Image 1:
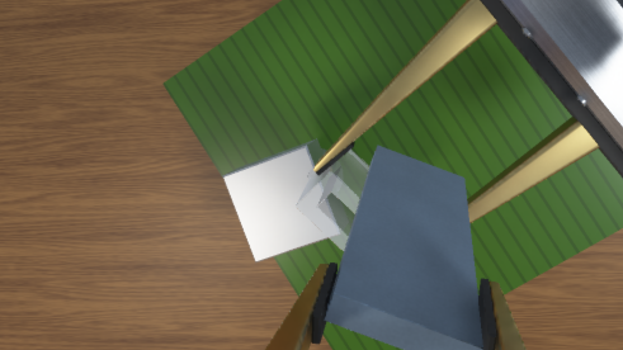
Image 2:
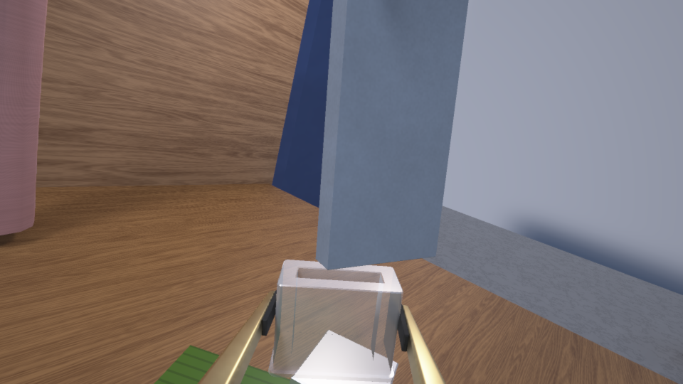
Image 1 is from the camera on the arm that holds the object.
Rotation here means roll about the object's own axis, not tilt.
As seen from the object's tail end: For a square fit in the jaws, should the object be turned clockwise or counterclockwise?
Counterclockwise
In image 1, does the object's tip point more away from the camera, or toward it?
Away
